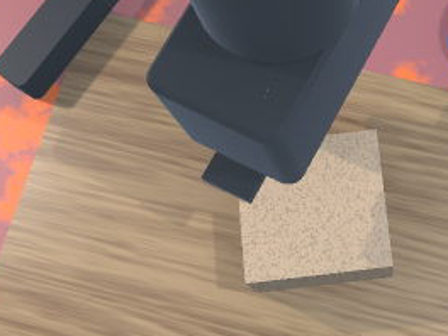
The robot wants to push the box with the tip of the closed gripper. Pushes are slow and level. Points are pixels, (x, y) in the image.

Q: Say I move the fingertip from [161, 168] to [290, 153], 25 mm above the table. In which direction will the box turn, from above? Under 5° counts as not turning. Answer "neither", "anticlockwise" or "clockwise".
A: clockwise
